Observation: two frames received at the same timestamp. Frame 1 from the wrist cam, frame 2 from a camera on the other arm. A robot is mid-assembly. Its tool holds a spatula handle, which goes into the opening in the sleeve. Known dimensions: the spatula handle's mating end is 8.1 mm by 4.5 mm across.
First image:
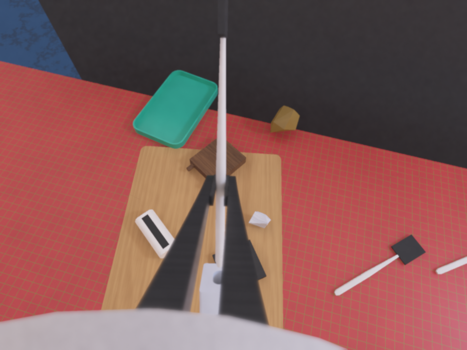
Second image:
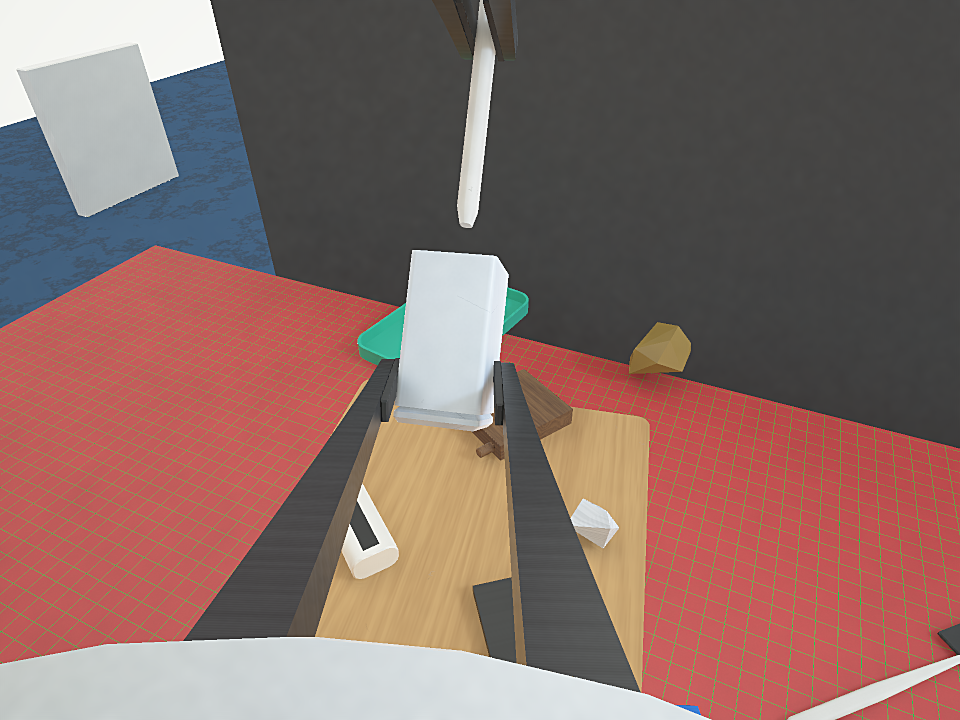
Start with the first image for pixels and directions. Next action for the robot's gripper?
It's lined up and straight, so guide it straight in.
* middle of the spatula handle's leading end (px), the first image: (219, 264)
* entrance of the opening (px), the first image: (219, 277)
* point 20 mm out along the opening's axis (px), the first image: (220, 246)
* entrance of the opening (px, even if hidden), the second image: (463, 263)
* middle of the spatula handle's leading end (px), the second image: (465, 225)
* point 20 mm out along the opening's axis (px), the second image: (471, 183)
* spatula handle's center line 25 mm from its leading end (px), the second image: (476, 125)
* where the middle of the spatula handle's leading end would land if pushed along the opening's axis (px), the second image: (461, 262)
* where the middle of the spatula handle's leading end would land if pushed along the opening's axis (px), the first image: (219, 278)
